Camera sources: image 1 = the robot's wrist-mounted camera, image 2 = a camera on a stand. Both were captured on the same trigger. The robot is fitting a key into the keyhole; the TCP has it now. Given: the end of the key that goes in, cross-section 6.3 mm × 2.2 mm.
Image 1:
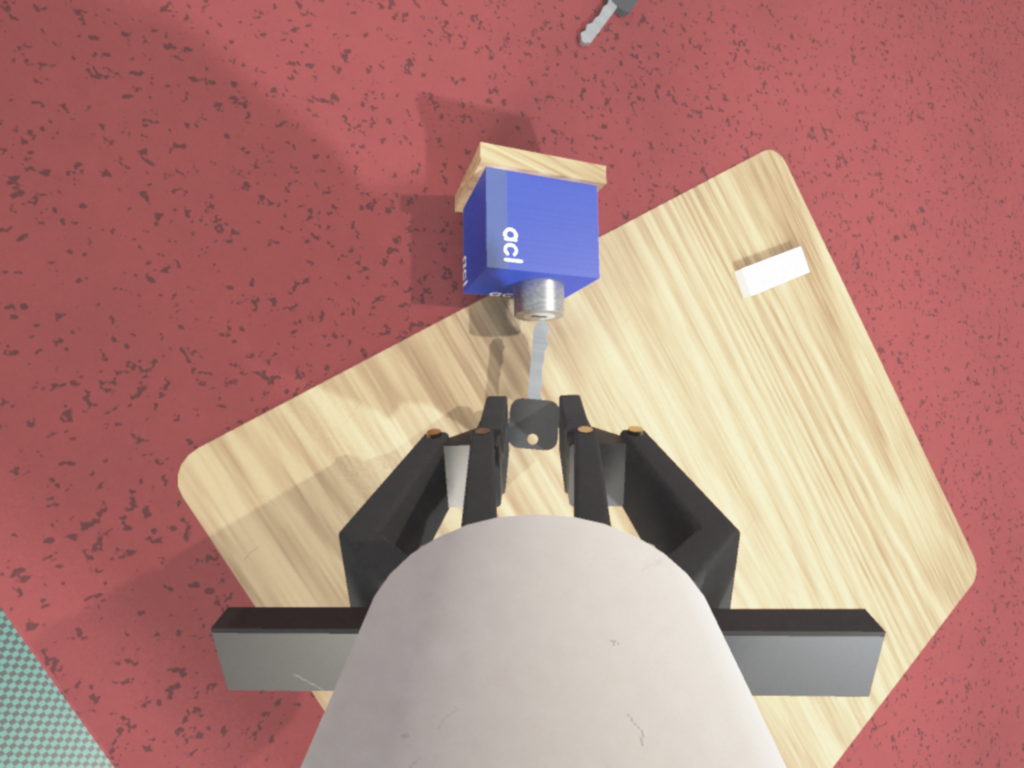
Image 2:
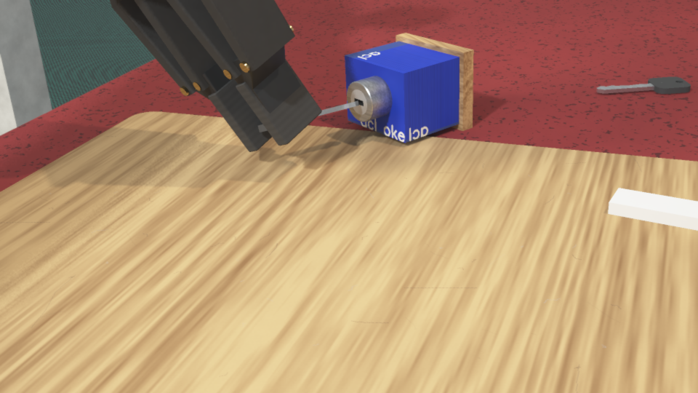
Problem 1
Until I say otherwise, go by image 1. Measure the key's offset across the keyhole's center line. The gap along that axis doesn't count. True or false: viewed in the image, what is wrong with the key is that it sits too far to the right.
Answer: True
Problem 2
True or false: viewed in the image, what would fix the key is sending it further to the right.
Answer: False
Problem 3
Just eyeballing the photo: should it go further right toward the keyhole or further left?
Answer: It should go further left.
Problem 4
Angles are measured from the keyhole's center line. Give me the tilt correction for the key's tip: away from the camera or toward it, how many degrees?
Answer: Toward the camera, 2°
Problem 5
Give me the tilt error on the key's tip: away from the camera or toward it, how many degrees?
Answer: Away from the camera, 2°
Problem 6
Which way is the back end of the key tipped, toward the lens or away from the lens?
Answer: Toward the lens
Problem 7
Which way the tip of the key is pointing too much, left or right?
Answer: It points too much to the right.
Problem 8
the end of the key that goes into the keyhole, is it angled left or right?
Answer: right
